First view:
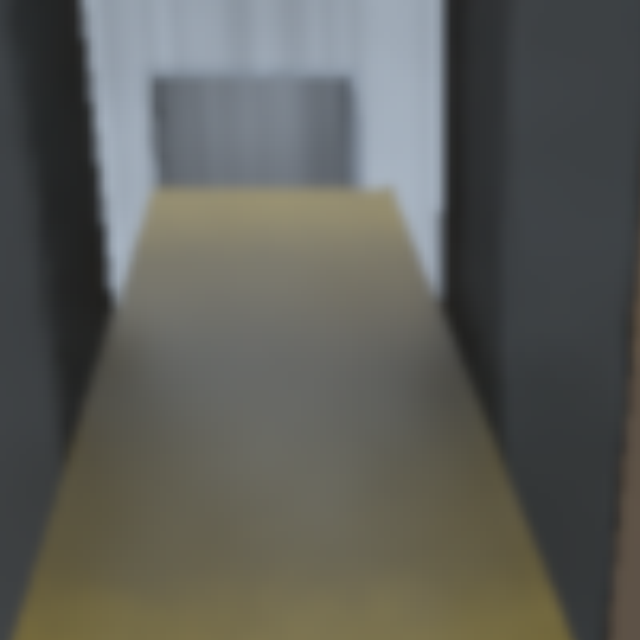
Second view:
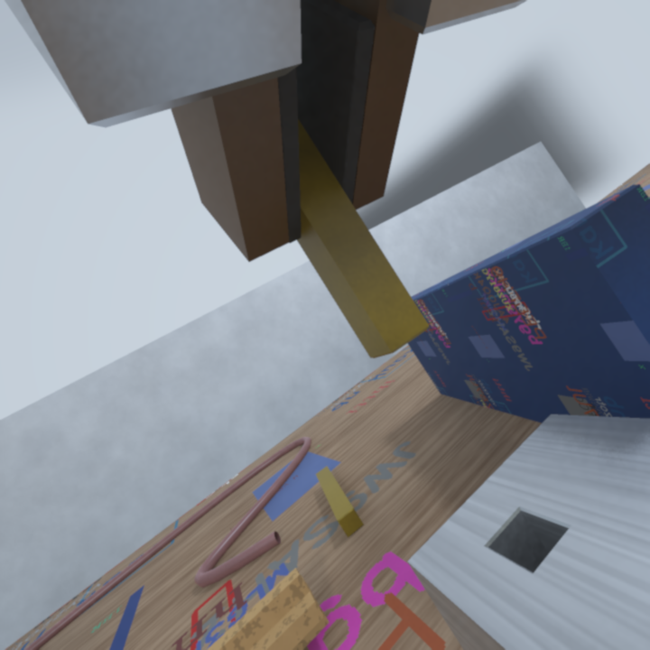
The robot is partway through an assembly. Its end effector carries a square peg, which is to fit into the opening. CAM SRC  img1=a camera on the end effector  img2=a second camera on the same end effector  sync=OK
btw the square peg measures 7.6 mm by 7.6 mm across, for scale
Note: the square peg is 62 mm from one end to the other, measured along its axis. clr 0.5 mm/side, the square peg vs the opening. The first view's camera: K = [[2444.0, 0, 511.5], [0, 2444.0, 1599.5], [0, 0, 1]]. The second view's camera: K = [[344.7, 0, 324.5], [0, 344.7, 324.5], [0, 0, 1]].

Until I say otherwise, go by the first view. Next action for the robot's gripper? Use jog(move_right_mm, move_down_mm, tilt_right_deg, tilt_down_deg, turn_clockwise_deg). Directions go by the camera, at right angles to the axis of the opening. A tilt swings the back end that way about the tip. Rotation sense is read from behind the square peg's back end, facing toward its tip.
jog(0.0, -0.1, 1, 0, 0)
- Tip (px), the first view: (278, 319)
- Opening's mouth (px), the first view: (259, 192)
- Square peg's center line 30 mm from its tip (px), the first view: (288, 526)
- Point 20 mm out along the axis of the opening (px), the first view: (268, 253)
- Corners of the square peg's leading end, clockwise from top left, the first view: (152, 186), (391, 185), (397, 444), (170, 447)
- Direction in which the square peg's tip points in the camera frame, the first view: [-0.08, -0.58, 0.81]
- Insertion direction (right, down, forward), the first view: [-0.10, -0.58, 0.81]
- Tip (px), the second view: (399, 344)
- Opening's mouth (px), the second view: (525, 536)
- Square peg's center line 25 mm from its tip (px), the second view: (314, 209)
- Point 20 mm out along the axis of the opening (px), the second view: (452, 424)
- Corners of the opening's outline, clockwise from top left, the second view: (519, 508), (567, 526), (532, 570), (486, 545)
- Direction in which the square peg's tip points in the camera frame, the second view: [0.53, 0.85, -0.03]
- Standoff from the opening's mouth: 34.7 mm
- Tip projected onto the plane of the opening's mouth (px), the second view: (524, 536)
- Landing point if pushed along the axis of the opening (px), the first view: (260, 196)
